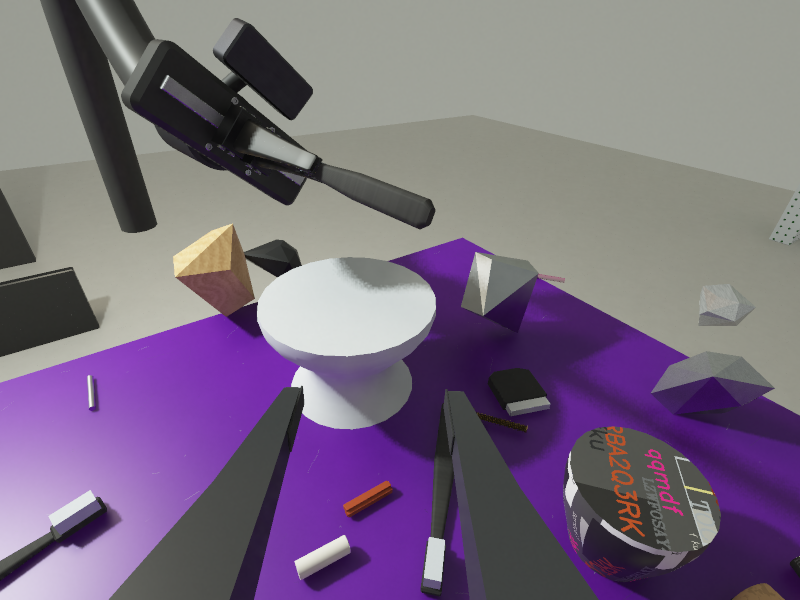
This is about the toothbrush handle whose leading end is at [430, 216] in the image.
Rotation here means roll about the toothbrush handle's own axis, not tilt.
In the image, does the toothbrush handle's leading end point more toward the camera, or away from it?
Toward
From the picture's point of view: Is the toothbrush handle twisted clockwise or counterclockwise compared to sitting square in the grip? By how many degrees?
17.4 degrees counterclockwise
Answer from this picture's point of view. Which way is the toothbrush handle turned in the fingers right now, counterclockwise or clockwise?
Counterclockwise
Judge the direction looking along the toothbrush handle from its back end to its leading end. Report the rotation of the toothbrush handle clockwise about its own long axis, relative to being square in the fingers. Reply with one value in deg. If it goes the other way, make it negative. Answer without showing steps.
17.4
